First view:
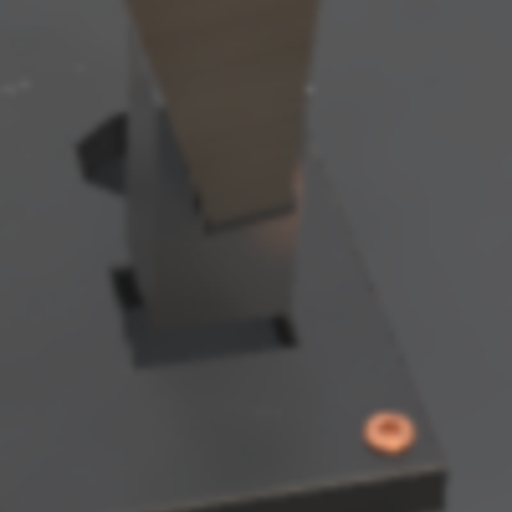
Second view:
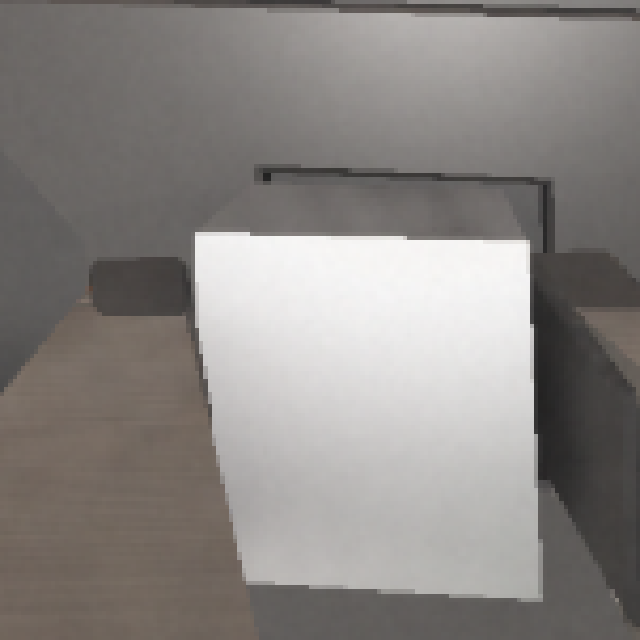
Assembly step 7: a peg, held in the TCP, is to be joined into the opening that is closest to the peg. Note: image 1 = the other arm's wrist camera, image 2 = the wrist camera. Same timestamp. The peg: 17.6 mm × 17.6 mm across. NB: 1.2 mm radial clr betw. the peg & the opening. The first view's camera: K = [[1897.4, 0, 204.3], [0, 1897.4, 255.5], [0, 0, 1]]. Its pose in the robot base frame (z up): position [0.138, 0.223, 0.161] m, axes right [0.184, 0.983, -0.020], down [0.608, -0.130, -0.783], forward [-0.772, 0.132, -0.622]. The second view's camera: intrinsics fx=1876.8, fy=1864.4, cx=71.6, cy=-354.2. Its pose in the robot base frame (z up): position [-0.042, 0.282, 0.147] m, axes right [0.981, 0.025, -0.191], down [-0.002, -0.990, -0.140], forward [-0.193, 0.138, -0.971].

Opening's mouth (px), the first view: (201, 304)
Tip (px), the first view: (206, 277)
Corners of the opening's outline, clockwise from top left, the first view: (111, 266), (261, 246), (296, 343), (136, 366)
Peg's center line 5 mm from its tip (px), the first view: (207, 246)
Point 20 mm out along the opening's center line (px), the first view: (197, 176)
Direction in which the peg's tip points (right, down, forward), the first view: [-0.04, 0.78, 0.62]
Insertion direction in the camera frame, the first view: [0.02, 0.78, 0.62]
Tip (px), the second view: (377, 316)
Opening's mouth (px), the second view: (402, 324)
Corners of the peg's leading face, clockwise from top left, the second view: (249, 183), (501, 188), (511, 455), (252, 443)
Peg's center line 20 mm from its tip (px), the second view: (369, 366)
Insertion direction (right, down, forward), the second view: [0.19, 0.14, 0.97]
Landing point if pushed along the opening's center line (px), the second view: (378, 307)
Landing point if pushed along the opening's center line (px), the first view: (206, 294)
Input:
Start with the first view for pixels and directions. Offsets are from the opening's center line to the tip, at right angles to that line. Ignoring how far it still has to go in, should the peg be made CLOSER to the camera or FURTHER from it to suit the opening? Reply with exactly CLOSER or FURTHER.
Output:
CLOSER
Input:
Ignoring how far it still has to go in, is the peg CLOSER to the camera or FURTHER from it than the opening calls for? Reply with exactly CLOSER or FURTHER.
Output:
FURTHER
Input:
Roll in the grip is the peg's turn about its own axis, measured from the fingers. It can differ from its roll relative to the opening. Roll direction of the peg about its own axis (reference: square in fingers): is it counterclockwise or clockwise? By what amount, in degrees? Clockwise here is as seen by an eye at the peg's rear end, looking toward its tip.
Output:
1° clockwise
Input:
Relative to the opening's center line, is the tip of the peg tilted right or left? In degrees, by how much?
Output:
3° left
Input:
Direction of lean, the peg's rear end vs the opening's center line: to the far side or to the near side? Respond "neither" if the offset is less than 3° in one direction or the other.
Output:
neither
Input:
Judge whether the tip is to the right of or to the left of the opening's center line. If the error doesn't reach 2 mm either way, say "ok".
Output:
ok
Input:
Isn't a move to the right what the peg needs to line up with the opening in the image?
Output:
No
